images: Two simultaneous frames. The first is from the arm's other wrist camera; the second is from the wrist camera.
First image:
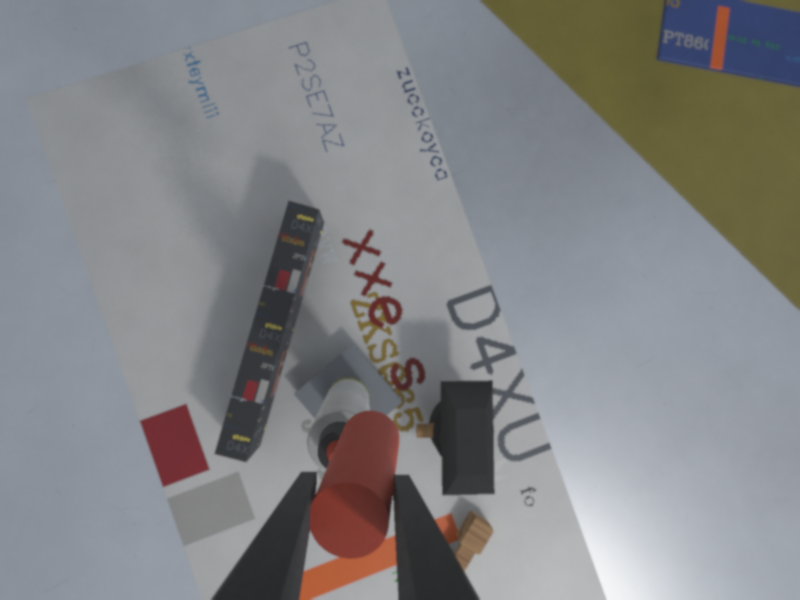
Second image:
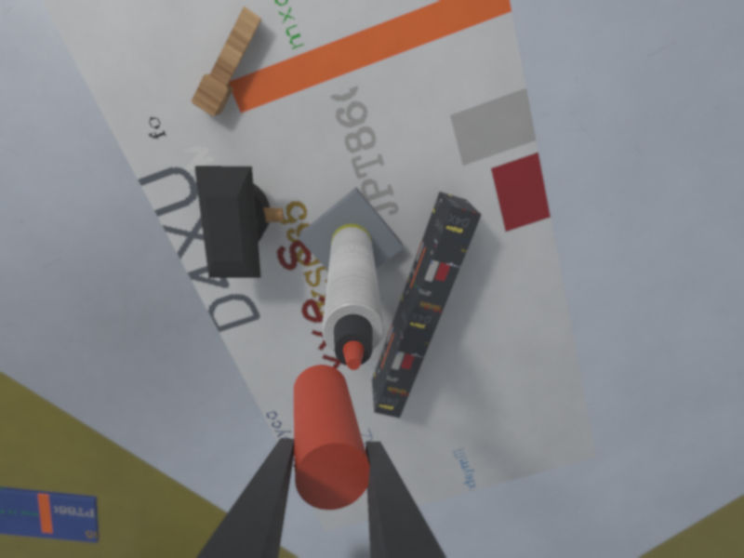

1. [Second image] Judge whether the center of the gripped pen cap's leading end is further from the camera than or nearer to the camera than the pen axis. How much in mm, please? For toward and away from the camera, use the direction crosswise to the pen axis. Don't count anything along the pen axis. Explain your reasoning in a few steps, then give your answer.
The second image: leading end at (320, 389), pen at (353, 364)
The first image: leading end at (370, 437), pen at (336, 458)
Let g be the gap along the axis, d the offset away from the second image's camera, and s the offset to the right in the second image
s ≈ -9.9 mm
In the second image it looks 7.3 mm out along the axis: 0.54 g + 0.84 d + 0.05 s = 7.3
In the first image it looks -7.4 mm out along the axis: 0.26 g - 0.95 d + 0.15 s = -7.4
Solving: g = 3.3 mm, d = 7.1 mm
=> 7.1 mm further

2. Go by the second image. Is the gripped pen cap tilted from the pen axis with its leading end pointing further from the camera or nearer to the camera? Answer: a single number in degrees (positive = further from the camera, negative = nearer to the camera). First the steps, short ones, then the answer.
Leading end at (320, 389)
30 mm back along its center line: (328, 444)
If it were straight, that would be at (313, 462)
The difference has a component of 16.5 px nearer to the camera
At about 3.16 px/mm, that's 16.5 / 3.16 = 5.2 mm
Its rear end leans asin(5.2 / 30) = 10° that way, so its leading end points further from the camera
=> 10

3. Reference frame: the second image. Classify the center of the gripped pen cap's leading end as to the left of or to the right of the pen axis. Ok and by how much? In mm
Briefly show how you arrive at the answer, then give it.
Leading end at (320, 389), pen at (353, 364)
Gap along the axis ≈ 3.4 mm
Pushed straight on, it lands at (321, 382)
Its miss has a component of 31.9 px to the left
Scale that way ≈ 3.21 px/mm
Offset = 31.9 / 3.21 = 9.9 mm
=> 9.9 mm left

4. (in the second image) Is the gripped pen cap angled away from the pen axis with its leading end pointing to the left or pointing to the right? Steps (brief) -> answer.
Leading end at (320, 389)
30 mm back along its center line: (328, 444)
If it were straight, that would be at (313, 462)
The difference has a component of 14.1 px to the right
At about 4.07 px/mm, that's 14.1 / 4.07 = 3.5 mm
Its rear end leans asin(3.5 / 30) = 7° that way, so its leading end points to the left
=> left
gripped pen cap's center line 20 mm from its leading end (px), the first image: (362, 469)
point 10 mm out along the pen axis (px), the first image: (334, 468)
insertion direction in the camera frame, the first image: [-0.06, 0.04, 1.00]
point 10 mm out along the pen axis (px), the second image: (354, 383)
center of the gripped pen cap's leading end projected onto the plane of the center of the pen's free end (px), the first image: (370, 435)
